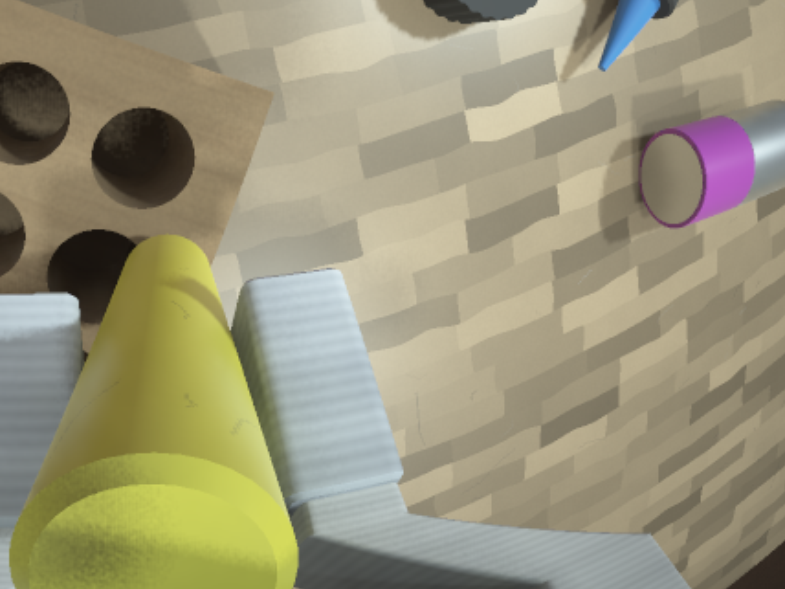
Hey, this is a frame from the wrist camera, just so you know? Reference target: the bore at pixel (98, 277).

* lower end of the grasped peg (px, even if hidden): (167, 275)
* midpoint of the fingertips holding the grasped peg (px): (155, 345)
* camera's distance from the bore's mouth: 12.2 cm
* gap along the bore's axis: 4.5 mm
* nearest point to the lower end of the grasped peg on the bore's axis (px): (99, 286)
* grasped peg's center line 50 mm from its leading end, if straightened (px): (236, 423)
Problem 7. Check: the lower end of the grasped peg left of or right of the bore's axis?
right
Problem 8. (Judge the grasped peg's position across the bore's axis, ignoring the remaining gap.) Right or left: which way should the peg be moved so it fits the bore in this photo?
left
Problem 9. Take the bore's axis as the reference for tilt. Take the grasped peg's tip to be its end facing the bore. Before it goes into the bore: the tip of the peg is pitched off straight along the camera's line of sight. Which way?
Away from the lens
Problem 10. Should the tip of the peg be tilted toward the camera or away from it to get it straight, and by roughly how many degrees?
Toward the camera, 9°
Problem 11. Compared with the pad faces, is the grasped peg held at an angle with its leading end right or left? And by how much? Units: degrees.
right, 7°
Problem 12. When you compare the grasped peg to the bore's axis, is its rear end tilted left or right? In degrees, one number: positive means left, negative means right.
+6
